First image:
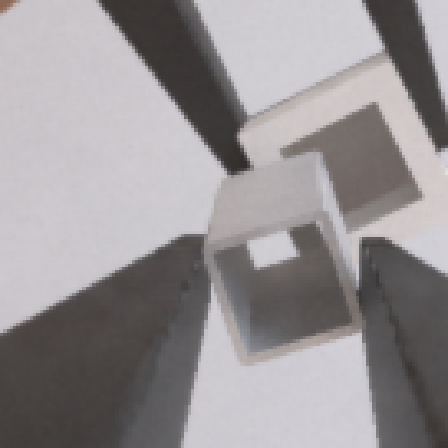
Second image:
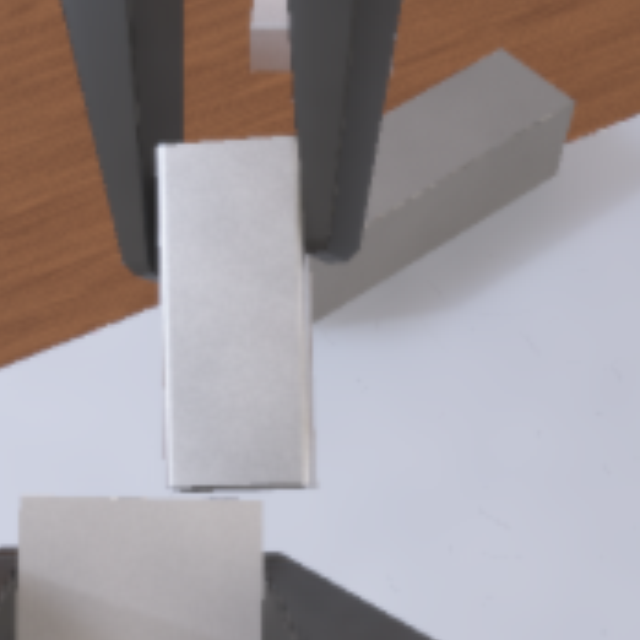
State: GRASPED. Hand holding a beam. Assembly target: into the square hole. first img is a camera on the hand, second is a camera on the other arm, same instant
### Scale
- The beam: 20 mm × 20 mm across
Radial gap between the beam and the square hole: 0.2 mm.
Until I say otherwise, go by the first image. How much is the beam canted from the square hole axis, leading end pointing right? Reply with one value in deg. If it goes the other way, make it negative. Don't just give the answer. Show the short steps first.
Leading end at [284, 214]
30 mm back along its center line: [283, 257]
If it were straight, that would be at [273, 254]
The difference has a component of 10.6 px right
At about 6.11 px/mm, that's 10.6 / 6.11 = 1.7 mm
Its tail end leans asin(1.7 / 30) = 3° that way, so its leading end points left
Answer: -3

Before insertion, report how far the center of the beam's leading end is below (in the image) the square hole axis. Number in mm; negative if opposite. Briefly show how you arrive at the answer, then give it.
Leading end at [284, 214], square hole at [351, 173]
Gap along the axis ≈ 1.7 mm
Pushed straight in, it lands at [285, 212]
Its miss has a component of 39.8 px down in the image
Scale that way ≈ 5.23 px/mm
Offset = 39.8 / 5.23 = 7.6 mm
Answer: 7.6

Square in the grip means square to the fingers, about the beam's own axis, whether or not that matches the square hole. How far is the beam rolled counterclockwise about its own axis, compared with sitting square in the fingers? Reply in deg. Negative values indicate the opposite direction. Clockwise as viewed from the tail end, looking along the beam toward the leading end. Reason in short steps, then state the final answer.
Across its leading end, its midline runs from [233, 230] to [335, 198]
Square in the fingers, that would run from [231, 213] to [338, 215]
So it's rolled about 19° counterclockwise
Answer: 19

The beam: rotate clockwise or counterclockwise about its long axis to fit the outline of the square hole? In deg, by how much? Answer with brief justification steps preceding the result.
Across its leading end, its midline runs from [233, 230] to [335, 198]
Matched to the square hole, that would run from [237, 238] to [332, 190]
So it's rolled about 9° clockwise
Answer: 9 deg counterclockwise

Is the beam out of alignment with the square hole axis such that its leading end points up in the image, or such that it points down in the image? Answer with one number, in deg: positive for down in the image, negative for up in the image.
-1

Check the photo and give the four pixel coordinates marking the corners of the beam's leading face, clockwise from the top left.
[217, 180], [319, 148], [351, 248], [250, 279]

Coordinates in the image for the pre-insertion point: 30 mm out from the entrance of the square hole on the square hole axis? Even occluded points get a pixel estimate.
[349, 207]

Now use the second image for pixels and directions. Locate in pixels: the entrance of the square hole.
[141, 497]

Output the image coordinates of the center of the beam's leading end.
[243, 488]

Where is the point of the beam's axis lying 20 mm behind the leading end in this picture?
[239, 348]

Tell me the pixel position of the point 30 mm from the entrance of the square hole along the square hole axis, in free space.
[145, 286]

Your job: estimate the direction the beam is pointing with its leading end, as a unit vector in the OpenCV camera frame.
[0.02, 1.00, -0.09]

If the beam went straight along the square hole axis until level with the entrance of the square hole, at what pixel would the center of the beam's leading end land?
[243, 499]

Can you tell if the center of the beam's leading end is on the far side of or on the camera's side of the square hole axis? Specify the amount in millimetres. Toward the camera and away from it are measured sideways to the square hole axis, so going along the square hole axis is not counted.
1.6 mm to the far side

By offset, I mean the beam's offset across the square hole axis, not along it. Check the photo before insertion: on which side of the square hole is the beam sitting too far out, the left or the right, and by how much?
The right, 14.4 mm

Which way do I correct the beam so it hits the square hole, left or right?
left
